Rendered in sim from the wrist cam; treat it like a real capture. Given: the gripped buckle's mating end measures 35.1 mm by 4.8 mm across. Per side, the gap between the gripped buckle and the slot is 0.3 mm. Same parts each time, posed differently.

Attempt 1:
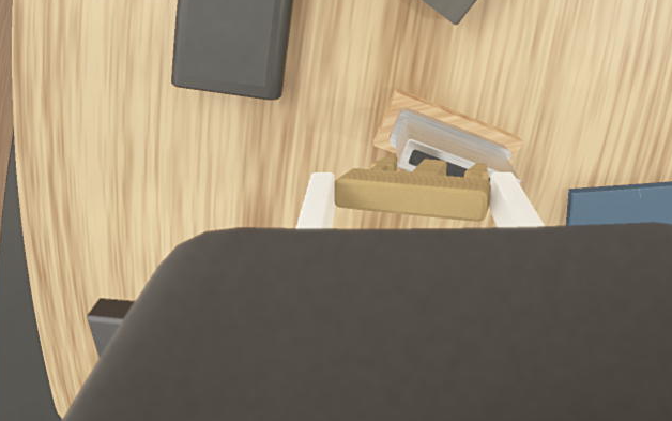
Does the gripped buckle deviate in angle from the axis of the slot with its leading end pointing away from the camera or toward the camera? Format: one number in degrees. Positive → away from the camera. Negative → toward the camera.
+13
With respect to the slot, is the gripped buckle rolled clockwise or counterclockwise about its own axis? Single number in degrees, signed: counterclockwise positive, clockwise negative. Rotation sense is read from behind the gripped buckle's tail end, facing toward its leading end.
+21
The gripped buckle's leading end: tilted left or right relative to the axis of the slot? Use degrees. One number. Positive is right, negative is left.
+12
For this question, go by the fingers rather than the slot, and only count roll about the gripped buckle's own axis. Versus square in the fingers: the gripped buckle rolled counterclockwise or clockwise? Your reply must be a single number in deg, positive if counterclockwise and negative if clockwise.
-1
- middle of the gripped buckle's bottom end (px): (435, 167)

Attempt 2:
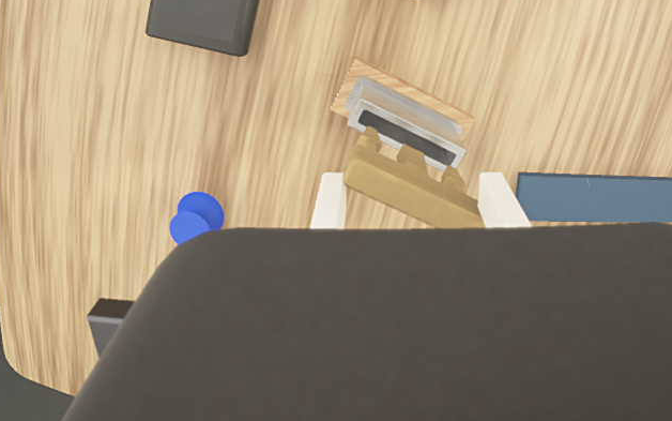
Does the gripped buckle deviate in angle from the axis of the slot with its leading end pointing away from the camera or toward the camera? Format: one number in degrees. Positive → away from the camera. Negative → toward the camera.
0
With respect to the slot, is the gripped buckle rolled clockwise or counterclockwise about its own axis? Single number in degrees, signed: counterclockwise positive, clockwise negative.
0
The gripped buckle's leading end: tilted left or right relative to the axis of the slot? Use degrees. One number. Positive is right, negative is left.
0
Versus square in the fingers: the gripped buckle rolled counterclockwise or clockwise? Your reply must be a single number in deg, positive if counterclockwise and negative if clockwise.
-27
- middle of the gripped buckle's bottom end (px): (409, 154)

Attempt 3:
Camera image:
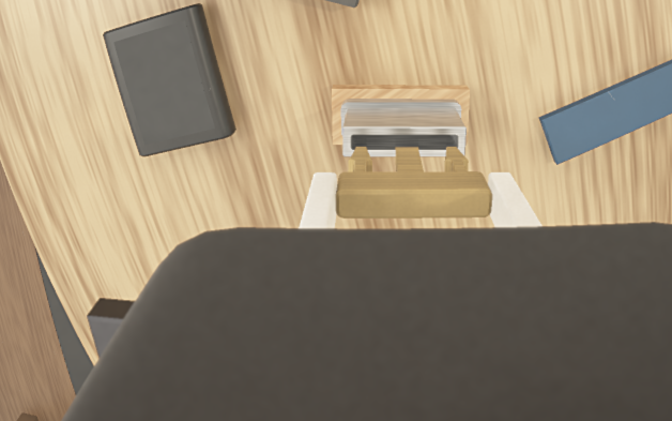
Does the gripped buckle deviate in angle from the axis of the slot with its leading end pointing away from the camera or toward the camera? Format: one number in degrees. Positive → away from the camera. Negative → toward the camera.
0
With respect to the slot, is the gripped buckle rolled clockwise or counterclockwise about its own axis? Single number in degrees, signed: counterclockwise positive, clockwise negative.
0
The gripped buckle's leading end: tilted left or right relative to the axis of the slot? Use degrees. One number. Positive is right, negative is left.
0
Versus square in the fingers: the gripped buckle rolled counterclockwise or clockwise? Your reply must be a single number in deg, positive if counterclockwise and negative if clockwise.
0
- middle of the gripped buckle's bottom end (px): (406, 154)

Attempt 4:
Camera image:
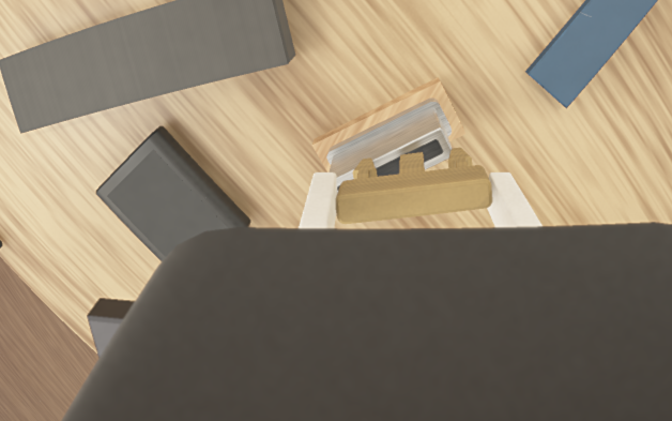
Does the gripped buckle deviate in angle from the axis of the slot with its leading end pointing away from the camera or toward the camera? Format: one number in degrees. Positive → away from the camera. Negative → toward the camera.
+4
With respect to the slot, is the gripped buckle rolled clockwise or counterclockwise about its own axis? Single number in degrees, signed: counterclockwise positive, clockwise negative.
-20
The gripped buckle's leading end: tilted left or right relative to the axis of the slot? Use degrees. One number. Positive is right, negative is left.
+2
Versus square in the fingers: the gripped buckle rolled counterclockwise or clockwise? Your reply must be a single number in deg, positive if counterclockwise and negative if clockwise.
+8
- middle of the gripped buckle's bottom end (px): (412, 160)
